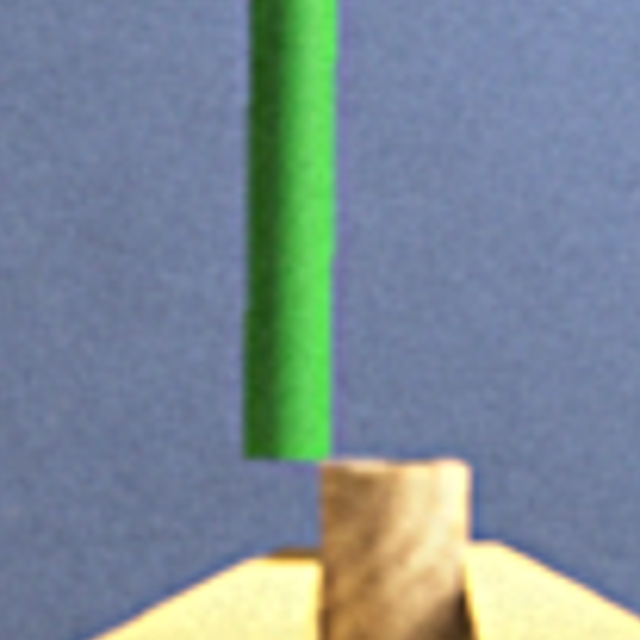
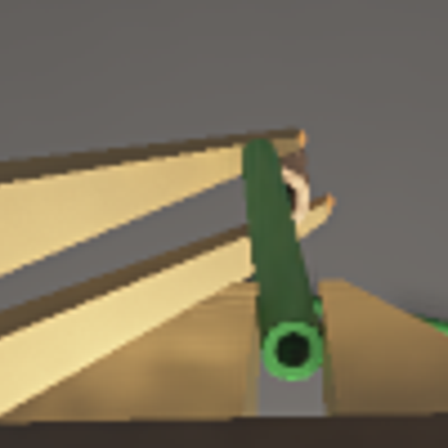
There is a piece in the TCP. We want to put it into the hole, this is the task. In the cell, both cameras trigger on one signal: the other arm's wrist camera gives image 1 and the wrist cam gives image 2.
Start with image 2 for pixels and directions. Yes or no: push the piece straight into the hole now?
No. Tilt the piece's rear end 2 deg left, pivoting on its tip. Move the piece 3 mm right and 8 mm down in the image. Then slide it straight in.
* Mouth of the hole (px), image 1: (392, 465)
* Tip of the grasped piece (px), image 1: (284, 460)
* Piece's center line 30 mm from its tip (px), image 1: (290, 88)
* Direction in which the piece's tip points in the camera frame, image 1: [-0.02, 1.00, 0.02]
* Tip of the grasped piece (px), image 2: (259, 157)
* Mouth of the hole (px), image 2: (278, 199)
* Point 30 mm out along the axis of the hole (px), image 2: (278, 238)
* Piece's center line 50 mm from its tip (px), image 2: (269, 214)
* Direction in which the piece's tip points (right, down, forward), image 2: [-0.09, -0.25, 0.96]
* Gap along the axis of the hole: 0 mm
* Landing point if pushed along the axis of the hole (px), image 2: (259, 157)
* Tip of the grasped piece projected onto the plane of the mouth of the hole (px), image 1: (284, 463)
